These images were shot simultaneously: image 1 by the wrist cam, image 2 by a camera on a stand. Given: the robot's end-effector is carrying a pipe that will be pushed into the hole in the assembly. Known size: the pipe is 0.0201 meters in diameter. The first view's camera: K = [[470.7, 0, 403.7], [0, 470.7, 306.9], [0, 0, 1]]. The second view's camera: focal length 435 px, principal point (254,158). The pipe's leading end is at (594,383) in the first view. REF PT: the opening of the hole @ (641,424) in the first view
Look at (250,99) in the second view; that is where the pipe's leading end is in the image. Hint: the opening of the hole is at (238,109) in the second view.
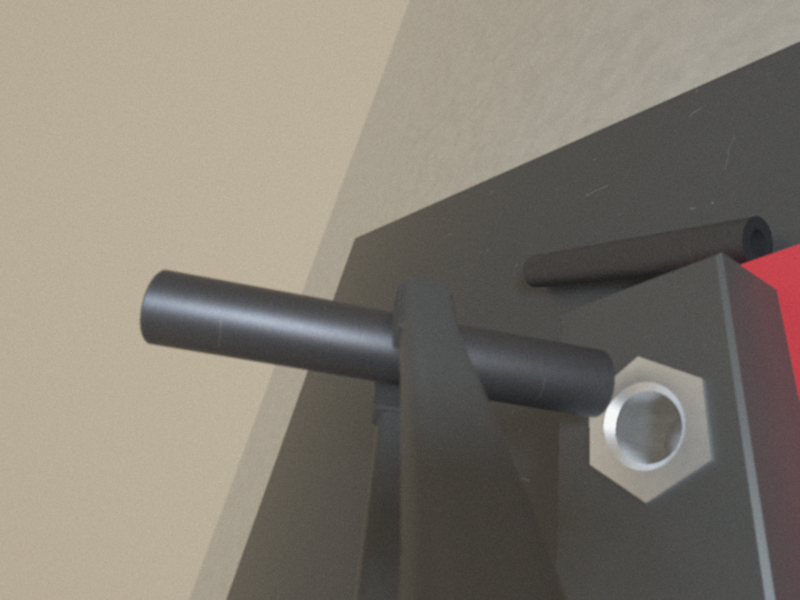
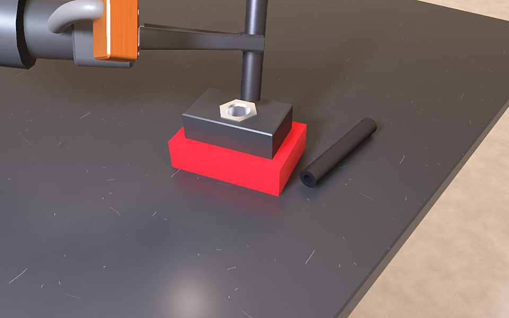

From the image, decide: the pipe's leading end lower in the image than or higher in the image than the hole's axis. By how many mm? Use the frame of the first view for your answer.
6.2 mm higher

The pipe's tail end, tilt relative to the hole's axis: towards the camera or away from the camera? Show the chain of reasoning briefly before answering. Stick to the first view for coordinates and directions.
If it were straight, the pipe would be seen about 43° from end-on
It's seen about 60° from end-on
Its tail end leans 60 - 43 = 17° away from the camera, so its tip points towards the camera
=> Away

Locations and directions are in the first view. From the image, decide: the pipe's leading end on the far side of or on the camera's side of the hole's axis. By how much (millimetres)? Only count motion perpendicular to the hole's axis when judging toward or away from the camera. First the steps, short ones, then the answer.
The first view: tip at (594,383), hole at (641,424)
The second view: tip at (250,99), hole at (238,109)
Let g be the gap along the axis, d the offset away from the first view's camera, and s the offset downward in the first view
s ≈ -6.2 mm
In the first view it looks 14.9 mm out along the axis: 0.61 g + 0.79 d + 0.03 s = 14.9
In the second view it looks 12.4 mm across the axis (right is positive): 0.79 d - 0.61 s = 12.4
Solving: g = 10.6 mm, d = 10.9 mm
=> 10.9 mm to the far side

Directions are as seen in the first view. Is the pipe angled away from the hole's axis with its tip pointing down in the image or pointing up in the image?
Up
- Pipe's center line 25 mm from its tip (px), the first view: (514,369)
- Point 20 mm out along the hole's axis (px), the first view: (592,406)
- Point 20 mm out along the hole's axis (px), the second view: (237,92)
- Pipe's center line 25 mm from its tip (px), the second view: (251,74)
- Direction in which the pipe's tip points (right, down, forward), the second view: [-0.07, 0.94, 0.34]
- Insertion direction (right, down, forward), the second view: [0.01, 0.78, 0.63]
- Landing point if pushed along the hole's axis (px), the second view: (250,108)
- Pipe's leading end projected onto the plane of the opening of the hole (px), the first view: (619,393)
